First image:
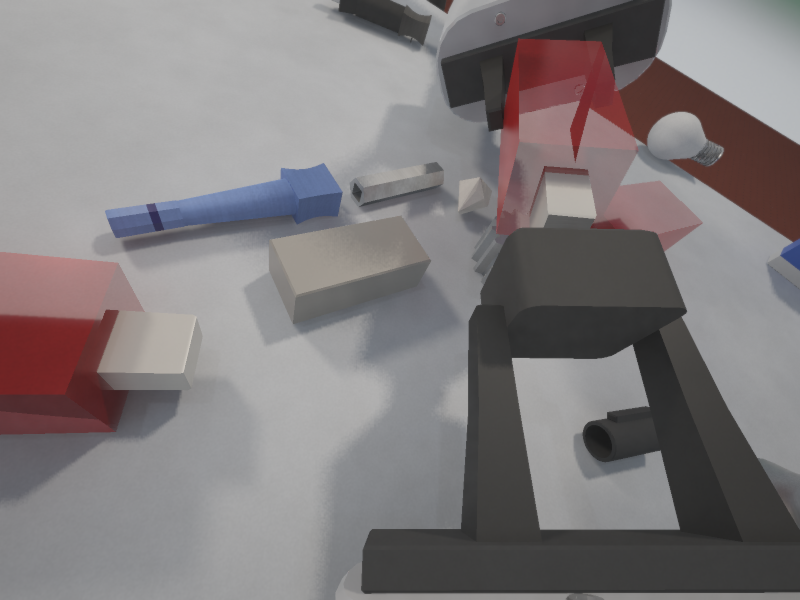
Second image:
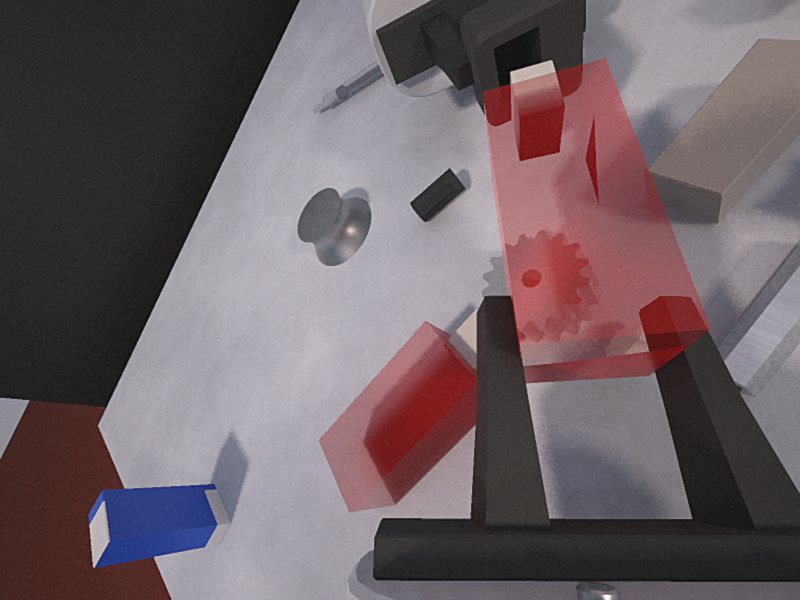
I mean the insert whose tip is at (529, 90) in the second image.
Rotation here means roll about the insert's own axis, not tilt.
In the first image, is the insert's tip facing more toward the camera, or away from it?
Toward
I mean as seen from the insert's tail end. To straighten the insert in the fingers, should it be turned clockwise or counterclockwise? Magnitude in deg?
17 degrees clockwise
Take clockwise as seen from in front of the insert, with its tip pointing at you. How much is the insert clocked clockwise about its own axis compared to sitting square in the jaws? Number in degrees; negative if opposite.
17
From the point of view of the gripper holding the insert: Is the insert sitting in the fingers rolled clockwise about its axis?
No
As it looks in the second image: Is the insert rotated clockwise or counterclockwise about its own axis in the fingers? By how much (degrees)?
17 degrees counterclockwise
